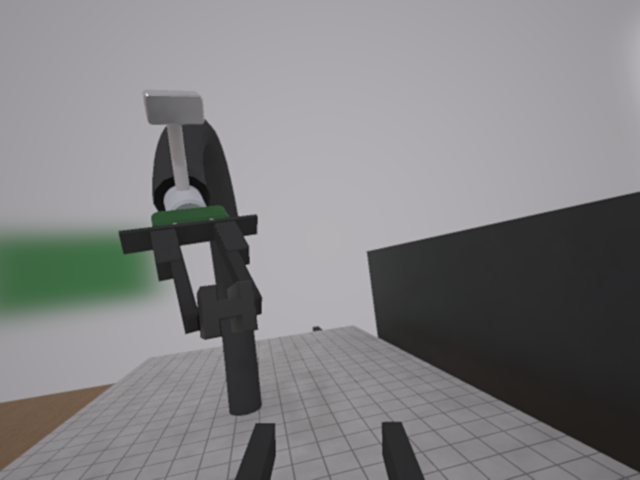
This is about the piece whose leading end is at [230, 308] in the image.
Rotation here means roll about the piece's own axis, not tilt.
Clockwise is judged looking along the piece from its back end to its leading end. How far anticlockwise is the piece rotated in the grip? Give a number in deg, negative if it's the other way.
+5.2
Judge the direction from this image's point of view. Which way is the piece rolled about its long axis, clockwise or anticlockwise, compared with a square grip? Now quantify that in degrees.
5.2° clockwise
